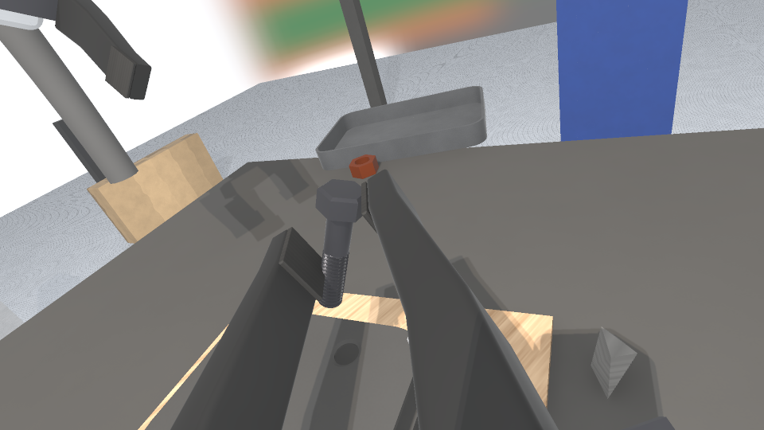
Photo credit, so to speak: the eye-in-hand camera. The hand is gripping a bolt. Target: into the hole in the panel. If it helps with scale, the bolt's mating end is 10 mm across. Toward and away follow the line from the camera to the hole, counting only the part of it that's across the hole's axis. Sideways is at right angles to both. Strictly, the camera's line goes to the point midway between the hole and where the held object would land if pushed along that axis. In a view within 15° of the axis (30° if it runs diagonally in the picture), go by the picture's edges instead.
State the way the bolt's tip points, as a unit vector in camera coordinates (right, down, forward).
[-0.16, 0.86, 0.49]

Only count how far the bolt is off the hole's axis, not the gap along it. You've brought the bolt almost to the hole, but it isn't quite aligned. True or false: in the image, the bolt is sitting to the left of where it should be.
False

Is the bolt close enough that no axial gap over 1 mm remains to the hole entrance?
no

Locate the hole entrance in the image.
[345, 352]

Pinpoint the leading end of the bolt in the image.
[329, 300]

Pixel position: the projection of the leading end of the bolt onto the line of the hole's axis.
[326, 313]

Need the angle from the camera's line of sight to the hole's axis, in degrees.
43.3

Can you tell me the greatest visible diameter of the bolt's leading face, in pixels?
24

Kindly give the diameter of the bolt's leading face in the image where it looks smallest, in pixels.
16

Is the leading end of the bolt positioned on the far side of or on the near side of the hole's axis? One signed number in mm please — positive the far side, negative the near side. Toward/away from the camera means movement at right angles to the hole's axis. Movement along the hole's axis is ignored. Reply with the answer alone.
6.2

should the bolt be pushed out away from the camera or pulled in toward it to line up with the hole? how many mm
pulled in toward the camera, 6.2 mm

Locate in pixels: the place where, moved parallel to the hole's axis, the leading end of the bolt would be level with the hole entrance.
[348, 338]

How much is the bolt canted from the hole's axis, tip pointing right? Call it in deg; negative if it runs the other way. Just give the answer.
-23.2

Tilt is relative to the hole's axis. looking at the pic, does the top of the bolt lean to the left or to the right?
right
